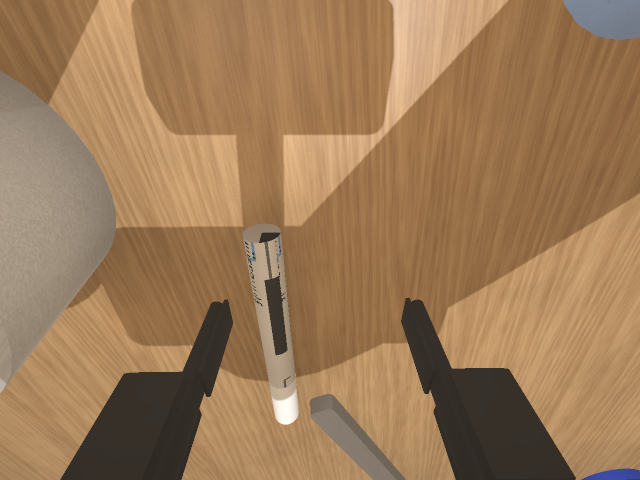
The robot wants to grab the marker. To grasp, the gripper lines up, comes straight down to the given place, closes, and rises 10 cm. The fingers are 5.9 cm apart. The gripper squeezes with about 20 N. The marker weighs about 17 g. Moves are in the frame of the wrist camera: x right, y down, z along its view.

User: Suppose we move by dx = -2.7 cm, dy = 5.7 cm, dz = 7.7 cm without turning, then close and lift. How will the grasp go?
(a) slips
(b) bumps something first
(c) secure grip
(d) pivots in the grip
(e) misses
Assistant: c

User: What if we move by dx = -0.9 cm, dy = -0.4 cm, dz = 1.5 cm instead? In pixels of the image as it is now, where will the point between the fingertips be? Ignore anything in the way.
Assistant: (295, 290)

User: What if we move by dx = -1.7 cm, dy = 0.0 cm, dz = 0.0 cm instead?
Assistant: (267, 310)

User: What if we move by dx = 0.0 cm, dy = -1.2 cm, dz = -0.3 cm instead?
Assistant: (317, 275)

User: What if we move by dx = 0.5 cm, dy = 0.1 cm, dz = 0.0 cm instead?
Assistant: (332, 311)
